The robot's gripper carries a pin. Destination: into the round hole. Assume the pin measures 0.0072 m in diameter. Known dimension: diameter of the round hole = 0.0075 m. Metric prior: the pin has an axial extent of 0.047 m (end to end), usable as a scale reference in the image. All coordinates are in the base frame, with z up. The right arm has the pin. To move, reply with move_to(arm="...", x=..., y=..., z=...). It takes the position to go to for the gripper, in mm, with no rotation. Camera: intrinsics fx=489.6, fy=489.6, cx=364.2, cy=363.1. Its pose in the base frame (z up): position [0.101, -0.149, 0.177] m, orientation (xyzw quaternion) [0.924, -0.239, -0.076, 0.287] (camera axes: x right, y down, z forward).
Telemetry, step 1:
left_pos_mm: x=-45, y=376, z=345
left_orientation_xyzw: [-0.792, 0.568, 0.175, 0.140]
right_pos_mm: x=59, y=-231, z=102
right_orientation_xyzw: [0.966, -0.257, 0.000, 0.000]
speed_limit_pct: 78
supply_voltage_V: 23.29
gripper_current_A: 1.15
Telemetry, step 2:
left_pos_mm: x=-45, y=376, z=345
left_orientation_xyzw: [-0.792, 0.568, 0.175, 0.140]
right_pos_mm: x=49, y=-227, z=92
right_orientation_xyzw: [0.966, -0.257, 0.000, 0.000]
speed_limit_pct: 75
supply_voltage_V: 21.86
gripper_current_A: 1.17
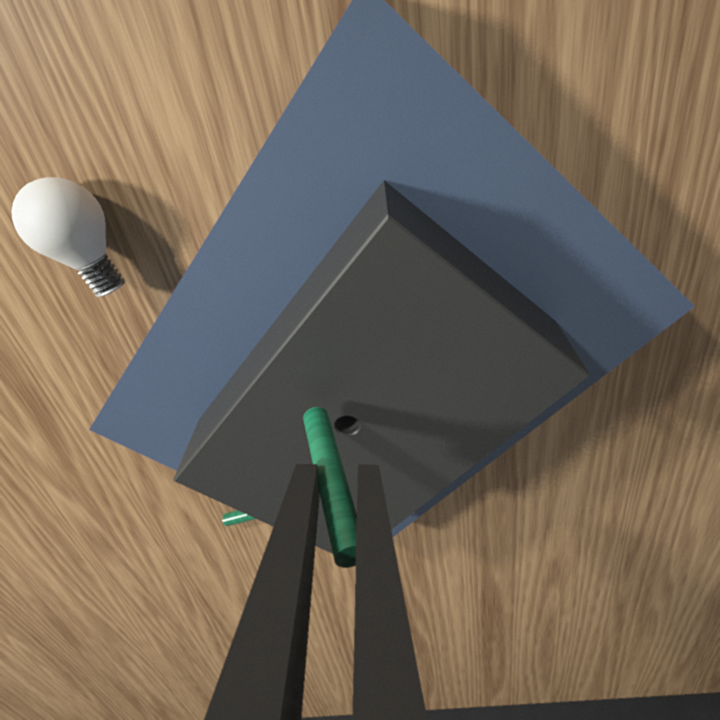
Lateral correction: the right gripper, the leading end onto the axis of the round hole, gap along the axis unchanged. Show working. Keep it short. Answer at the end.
Now at x=49, y=-227, z=92
Move by x=3, y=-12, z=0
x: 49 + 3 = 52
y: -227 - 12 = -239
z: 92 + 0 = 92
So: move_to(arm="right", x=52, y=-239, z=92)
